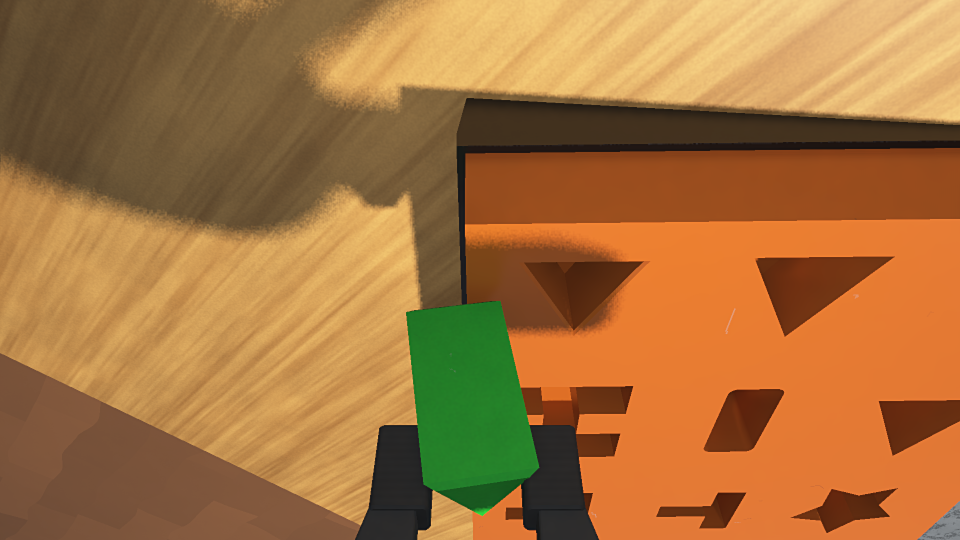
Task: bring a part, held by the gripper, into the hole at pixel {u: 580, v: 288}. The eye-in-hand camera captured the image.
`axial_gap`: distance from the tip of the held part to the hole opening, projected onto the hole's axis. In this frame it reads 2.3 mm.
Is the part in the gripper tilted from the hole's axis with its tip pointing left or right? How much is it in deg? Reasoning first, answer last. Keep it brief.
Tip at [453, 319]
30 mm back along its center line: [472, 435]
If it were straight, that would be at [450, 431]
The difference has a component of 20.5 px right
At about 4.98 px/mm, that's 20.5 / 4.98 = 4.1 mm
Its rear end leans asin(4.1 / 30) = 8° that way, so its tip points left
=> 8 degrees left
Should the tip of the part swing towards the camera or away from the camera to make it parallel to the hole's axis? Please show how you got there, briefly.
Tip at [453, 319]
30 mm back along its center line: [472, 435]
If it were straight, that would be at [450, 431]
The difference has a component of 7.1 px away from the camera
At about 2.77 px/mm, that's 7.1 / 2.77 = 2.6 mm
Its rear end leans asin(2.6 / 30) = 5° that way, so its tip points towards the camera
=> away
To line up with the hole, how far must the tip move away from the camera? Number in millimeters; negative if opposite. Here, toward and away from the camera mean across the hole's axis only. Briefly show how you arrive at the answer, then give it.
Tip at [453, 319], hole at [580, 288]
Gap along the axis ≈ 2.3 mm
Pushed straight in, it lands at [453, 311]
Its miss has a component of 14.2 px away from the camera
Scale that way ≈ 2.98 px/mm
Offset = 14.2 / 2.98 = 4.8 mm
=> -4.8
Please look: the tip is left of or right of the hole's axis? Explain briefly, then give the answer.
Tip at [453, 319], hole at [580, 288]
Gap along the axis ≈ 2.3 mm
Pushed straight in, it lands at [453, 311]
Its miss has a component of 128.2 px left
Scale that way ≈ 4.33 px/mm
Offset = 128.2 / 4.33 = 29.6 mm
=> left
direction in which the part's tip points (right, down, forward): [-0.15, -0.73, 0.66]
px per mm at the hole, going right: 4.4
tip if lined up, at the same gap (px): [581, 295]
